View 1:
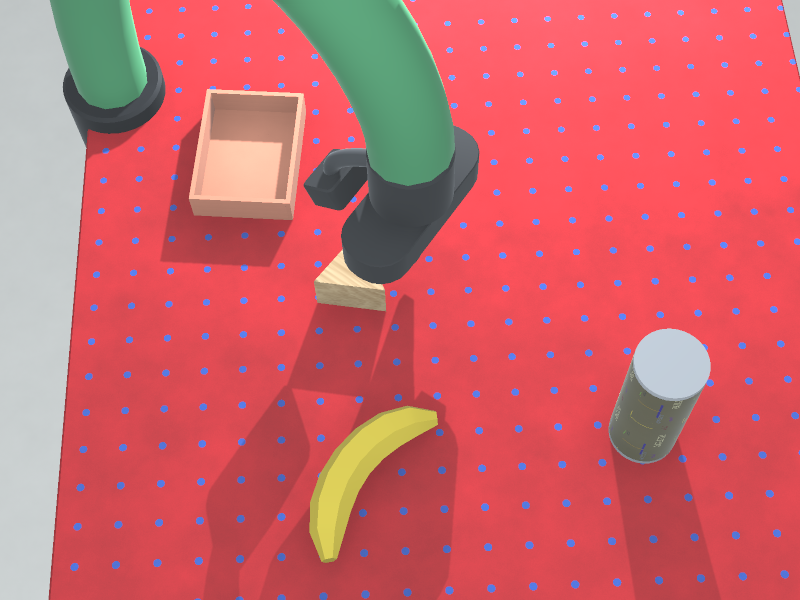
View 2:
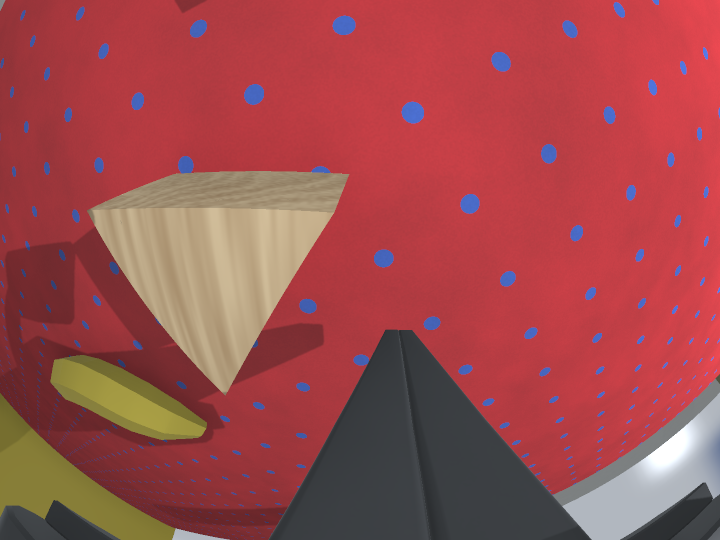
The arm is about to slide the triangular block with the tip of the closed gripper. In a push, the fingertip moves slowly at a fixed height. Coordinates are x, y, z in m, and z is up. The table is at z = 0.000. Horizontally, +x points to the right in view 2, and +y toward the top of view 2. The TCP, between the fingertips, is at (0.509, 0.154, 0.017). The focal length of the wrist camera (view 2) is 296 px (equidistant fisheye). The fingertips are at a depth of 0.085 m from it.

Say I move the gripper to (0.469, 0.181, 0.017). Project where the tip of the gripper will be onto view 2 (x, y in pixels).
(248, 257)

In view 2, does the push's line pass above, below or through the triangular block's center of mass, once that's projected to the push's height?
Through it

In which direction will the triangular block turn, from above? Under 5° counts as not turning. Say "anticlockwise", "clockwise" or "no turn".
no turn

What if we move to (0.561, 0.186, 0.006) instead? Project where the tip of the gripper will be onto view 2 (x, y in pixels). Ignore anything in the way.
(558, 233)
